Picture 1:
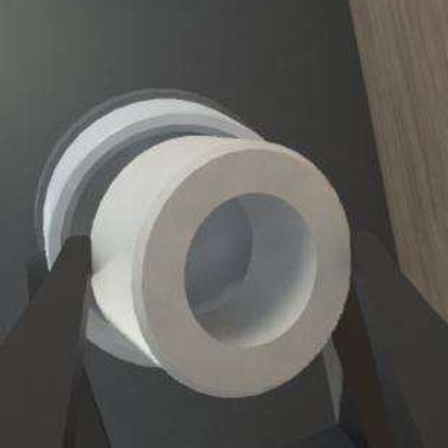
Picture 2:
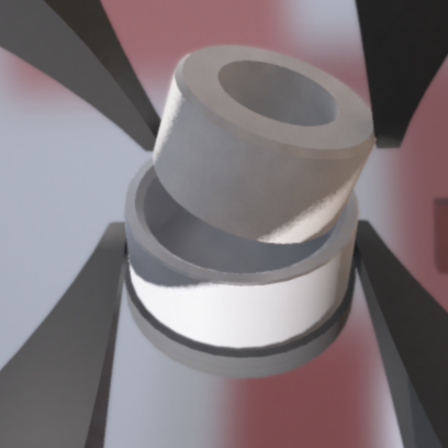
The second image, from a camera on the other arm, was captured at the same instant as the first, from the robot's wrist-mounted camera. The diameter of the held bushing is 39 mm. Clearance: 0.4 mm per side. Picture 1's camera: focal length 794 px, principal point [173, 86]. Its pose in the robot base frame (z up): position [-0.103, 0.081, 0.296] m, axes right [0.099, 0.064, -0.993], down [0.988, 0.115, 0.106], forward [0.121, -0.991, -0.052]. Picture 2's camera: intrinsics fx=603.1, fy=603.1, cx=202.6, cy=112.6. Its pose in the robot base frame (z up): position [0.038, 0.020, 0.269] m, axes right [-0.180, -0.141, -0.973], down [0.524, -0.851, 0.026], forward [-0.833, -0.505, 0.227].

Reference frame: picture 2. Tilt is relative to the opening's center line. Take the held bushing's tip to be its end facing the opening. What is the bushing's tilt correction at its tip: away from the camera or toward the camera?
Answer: The tip needs 3° away from the camera.
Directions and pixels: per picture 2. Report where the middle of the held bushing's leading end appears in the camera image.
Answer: [248, 174]
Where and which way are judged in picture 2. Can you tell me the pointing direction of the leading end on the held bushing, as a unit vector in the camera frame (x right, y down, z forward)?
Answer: [-0.25, 0.84, 0.48]
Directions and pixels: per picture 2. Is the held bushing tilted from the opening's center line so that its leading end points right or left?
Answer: Left
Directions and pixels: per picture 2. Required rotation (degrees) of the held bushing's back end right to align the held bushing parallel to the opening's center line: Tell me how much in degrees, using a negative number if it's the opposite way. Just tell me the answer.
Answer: -15
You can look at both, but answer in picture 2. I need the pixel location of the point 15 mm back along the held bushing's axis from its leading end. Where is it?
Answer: [271, 111]
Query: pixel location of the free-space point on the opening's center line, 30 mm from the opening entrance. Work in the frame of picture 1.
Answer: [221, 302]
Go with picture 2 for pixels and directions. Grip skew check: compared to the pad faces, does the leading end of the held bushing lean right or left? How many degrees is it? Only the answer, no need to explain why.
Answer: Left, 25°
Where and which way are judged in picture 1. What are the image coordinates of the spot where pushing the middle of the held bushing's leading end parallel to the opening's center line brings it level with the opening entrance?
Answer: [188, 238]
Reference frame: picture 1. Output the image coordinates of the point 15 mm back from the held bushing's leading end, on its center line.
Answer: [238, 264]
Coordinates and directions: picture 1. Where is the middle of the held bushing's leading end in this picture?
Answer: [195, 247]
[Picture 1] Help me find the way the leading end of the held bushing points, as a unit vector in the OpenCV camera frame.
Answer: [-0.42, 0.01, 0.91]
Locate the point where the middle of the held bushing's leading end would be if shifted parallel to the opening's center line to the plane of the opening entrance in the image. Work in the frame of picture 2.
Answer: [247, 194]
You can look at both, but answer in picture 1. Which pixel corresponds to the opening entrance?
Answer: [180, 241]
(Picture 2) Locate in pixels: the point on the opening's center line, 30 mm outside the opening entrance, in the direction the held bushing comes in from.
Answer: [242, 64]
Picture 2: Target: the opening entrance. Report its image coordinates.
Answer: [239, 194]
